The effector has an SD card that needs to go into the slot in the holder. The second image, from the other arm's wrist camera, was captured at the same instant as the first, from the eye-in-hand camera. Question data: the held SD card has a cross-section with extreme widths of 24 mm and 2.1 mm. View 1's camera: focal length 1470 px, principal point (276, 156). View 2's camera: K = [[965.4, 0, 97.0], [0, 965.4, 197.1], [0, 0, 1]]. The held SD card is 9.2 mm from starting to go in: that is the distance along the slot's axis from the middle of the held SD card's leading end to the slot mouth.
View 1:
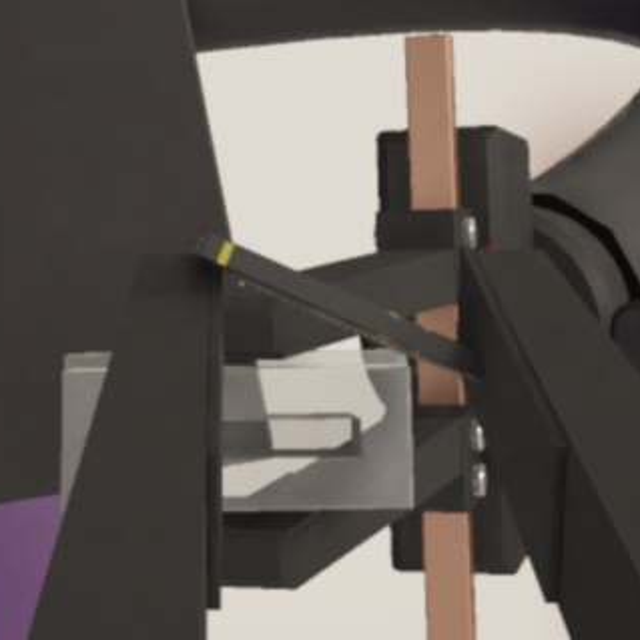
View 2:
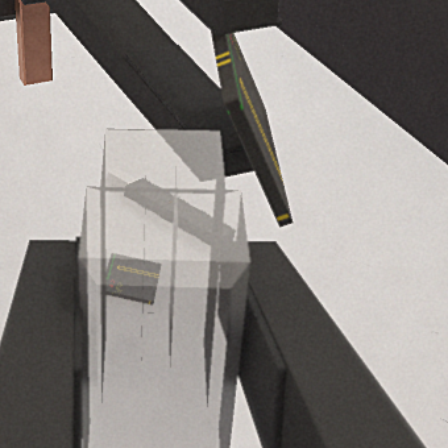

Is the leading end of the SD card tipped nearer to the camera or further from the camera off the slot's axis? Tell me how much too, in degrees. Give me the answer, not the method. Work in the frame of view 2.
Further, 3.0 deg

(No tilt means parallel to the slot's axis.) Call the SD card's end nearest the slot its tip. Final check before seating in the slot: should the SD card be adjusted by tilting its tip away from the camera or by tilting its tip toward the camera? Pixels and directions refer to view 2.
It should be adjusted by tilting its tip 3.0° toward the camera.

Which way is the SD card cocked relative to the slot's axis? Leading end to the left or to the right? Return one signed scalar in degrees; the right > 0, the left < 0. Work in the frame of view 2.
2.1

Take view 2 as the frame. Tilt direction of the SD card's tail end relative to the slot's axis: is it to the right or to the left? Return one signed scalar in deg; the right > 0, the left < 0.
-2.1

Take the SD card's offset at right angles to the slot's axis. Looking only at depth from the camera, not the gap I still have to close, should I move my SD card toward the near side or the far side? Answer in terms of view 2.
Toward the far side.

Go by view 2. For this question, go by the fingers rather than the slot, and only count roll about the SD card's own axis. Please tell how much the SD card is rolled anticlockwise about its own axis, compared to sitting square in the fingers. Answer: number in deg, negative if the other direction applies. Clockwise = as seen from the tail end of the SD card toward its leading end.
-24.4

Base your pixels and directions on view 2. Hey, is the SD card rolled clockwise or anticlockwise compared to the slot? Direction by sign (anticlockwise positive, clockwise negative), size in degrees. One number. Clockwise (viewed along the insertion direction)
-24.4

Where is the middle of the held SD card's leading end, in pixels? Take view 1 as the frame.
(304, 299)

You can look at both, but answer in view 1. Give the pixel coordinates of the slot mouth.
(237, 439)

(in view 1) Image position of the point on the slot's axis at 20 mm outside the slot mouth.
(238, 455)

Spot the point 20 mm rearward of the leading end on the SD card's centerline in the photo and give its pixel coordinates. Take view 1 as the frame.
(328, 303)

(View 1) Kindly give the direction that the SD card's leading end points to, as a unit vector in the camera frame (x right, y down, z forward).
[-0.08, 0.08, 0.99]

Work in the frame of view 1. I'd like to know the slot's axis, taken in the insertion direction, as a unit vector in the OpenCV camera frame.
[-0.03, 0.12, 0.99]

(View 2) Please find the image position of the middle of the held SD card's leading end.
(260, 166)

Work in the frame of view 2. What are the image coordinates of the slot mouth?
(158, 241)

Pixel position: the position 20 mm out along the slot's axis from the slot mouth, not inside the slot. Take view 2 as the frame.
(158, 162)

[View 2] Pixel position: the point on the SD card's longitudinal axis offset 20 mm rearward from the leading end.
(244, 92)

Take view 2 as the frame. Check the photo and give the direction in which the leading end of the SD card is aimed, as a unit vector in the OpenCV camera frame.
[-0.01, 0.61, -0.79]

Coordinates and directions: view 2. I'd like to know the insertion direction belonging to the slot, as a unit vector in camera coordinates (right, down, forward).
[-0.05, 0.57, -0.82]

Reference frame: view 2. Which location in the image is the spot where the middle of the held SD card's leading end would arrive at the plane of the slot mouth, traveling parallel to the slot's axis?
(266, 204)

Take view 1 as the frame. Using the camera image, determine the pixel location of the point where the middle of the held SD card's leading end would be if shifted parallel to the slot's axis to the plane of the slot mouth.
(300, 301)
